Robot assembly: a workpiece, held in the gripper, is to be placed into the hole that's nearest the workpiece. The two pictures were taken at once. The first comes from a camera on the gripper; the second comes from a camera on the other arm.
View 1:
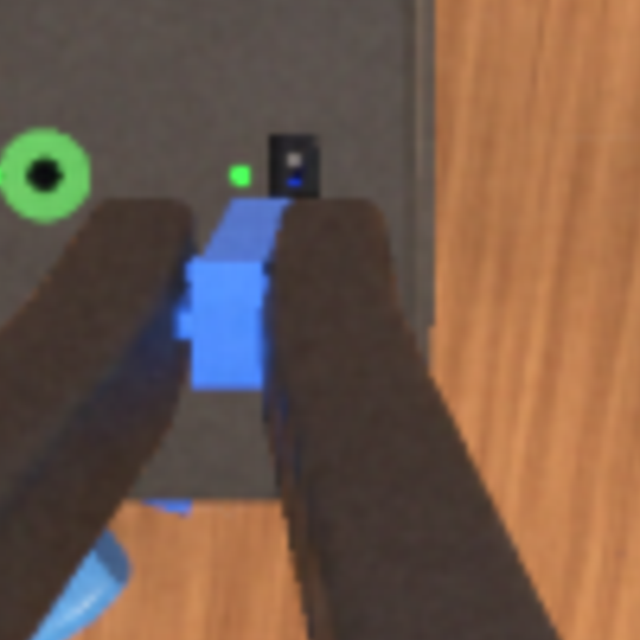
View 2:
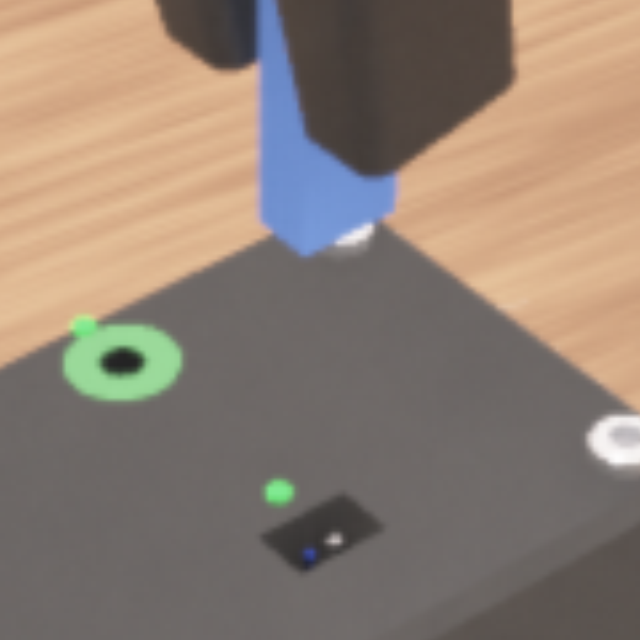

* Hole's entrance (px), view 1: (293, 174)
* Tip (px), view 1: (263, 242)
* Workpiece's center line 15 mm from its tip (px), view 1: (243, 287)
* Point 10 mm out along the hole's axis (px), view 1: (284, 195)
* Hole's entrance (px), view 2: (322, 532)
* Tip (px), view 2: (327, 220)
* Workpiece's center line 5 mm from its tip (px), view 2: (328, 160)
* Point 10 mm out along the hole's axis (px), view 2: (323, 432)
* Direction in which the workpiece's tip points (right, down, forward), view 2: [0.05, 0.67, 0.74]
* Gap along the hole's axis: 29 mm
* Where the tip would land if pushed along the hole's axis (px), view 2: (323, 532)
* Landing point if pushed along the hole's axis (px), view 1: (293, 173)

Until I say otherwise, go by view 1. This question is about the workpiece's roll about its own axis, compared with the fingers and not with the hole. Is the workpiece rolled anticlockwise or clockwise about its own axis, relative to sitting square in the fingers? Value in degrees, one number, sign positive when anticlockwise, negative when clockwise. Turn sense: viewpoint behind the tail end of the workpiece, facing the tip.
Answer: 0

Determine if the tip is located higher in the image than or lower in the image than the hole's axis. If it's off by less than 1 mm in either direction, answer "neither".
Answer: neither
